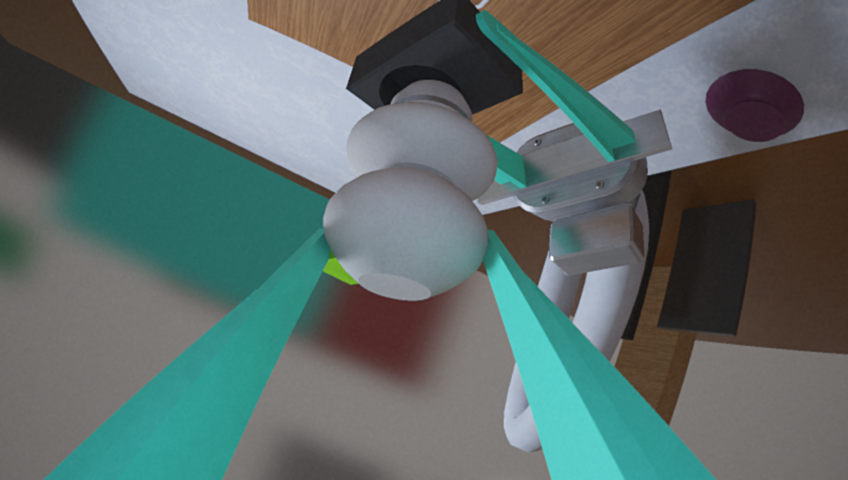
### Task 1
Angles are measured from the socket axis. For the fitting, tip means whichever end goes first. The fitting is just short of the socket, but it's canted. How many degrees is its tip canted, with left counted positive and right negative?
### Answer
-3°

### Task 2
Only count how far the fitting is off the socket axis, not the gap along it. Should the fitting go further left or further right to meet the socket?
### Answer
left

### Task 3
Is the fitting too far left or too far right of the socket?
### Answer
right
